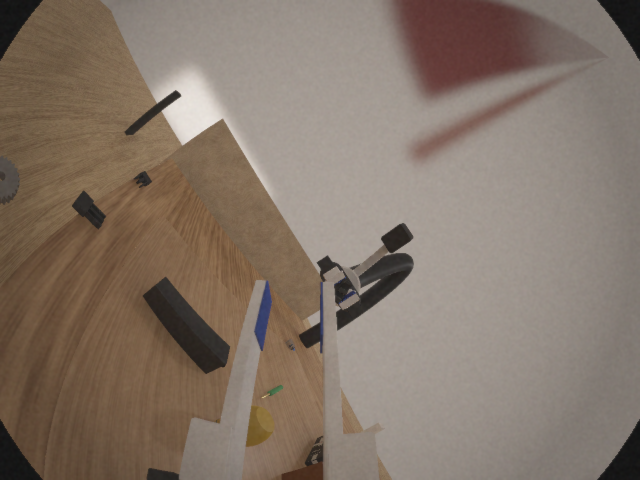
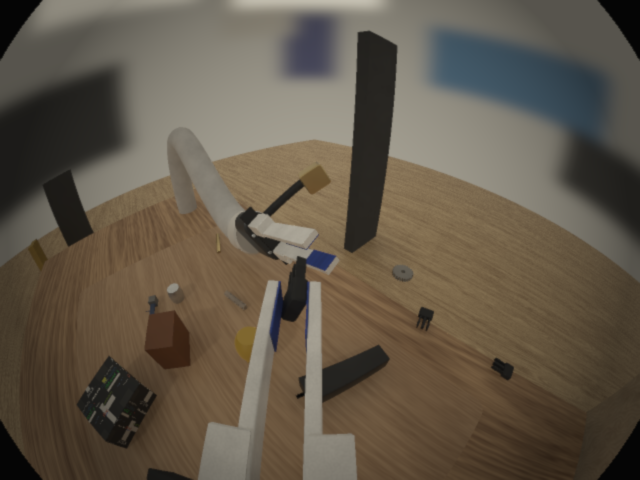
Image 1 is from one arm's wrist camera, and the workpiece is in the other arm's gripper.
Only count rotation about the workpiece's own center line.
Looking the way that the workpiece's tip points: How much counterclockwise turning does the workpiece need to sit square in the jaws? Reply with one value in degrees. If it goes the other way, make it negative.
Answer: 22
